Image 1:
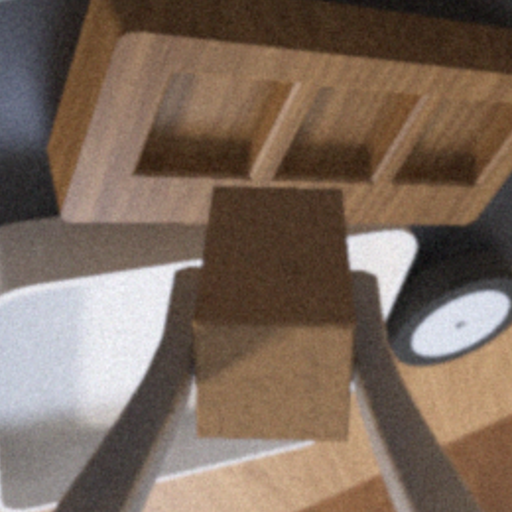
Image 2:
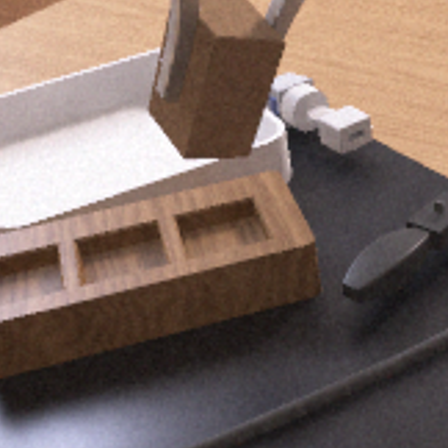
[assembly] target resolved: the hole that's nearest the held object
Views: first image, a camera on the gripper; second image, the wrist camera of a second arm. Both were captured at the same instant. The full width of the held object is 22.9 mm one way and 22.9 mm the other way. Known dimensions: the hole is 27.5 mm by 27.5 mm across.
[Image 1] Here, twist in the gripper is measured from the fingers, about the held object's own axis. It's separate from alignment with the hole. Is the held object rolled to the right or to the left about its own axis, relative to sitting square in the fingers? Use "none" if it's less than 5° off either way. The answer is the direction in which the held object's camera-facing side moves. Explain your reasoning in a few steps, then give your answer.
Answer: Across its tip, its midline runs from (217, 237) to (335, 240)
Square in the fingers, that would run from (217, 237) to (335, 240)
So it's rolled about 0°
=> none

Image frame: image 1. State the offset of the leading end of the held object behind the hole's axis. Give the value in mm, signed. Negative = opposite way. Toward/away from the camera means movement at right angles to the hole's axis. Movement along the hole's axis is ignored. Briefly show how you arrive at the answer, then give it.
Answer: Image 1: tip at (276, 238), hole at (215, 129)
Image 2: tip at (198, 136), hole at (221, 226)
Let g be the gap along the axis, d the offset away from image 1's camera, and s the offset to the right in image 1
s ≈ 2.9 mm
In image 1 it looks 22.8 mm out along the axis: 0.73 g + 0.68 d - 0.01 s = 22.8
In image 2 it looks -0.6 mm across the axis (right is positive): -0.64 d - 0.76 s = -0.6
Solving: g = 33.6 mm, d = -2.5 mm
=> -2.5

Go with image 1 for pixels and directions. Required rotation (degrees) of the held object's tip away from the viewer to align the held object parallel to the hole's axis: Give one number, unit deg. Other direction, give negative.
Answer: -23

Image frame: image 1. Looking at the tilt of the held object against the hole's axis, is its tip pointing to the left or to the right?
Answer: right

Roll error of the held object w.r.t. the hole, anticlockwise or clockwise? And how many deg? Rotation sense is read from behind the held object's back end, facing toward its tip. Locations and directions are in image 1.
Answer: 19° anticlockwise

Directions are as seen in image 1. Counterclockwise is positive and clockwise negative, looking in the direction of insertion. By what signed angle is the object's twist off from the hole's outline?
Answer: +19°

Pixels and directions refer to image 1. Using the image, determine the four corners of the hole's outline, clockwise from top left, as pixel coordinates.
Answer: (174, 74), (296, 85), (250, 177), (136, 173)

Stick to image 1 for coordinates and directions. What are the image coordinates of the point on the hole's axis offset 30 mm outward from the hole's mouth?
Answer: (259, 238)

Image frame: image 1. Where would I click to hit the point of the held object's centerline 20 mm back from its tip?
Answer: (275, 309)

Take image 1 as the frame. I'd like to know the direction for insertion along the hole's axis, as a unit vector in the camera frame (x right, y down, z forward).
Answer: [-0.31, -0.67, 0.67]

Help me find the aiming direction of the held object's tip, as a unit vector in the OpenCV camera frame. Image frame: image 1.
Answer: [0.02, -0.45, 0.89]

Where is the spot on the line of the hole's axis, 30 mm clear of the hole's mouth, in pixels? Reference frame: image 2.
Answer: (201, 140)

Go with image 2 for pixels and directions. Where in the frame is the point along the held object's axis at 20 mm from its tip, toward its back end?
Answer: (215, 74)

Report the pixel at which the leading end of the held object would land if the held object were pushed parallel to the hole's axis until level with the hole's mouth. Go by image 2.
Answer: (220, 233)

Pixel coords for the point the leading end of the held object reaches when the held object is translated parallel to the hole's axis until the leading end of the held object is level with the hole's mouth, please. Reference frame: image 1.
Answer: (225, 117)
